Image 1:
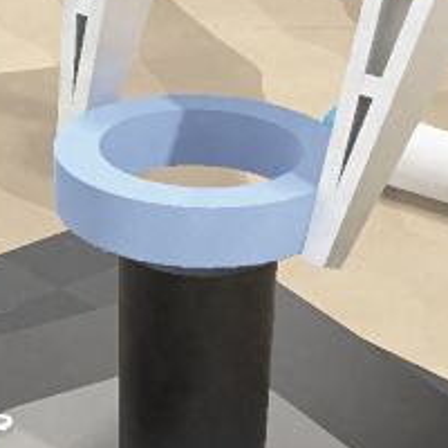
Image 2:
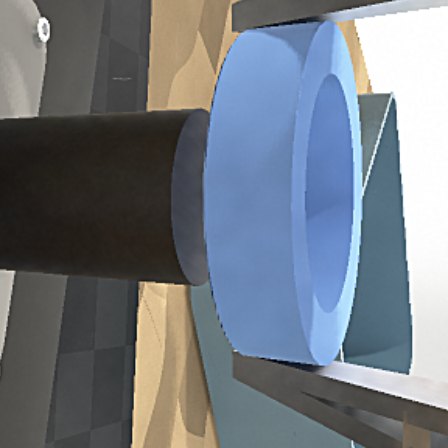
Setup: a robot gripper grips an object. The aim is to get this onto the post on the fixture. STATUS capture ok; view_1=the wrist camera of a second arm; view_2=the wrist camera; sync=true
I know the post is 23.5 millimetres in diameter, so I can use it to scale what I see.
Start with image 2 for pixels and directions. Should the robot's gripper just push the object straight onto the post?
Yes. It's lined up and straight, so slide it straight on.
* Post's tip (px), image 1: x=199, y=240
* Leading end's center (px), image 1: x=199, y=205
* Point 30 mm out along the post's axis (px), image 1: x=206, y=35
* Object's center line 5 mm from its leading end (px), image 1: x=200, y=171
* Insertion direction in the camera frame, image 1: [-0.03, 0.82, 0.58]
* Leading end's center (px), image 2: x=253, y=192
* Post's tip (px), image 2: x=201, y=197
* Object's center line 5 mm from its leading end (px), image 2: x=297, y=193
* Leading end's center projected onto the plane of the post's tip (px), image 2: x=204, y=192
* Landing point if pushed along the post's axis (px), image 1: x=198, y=244
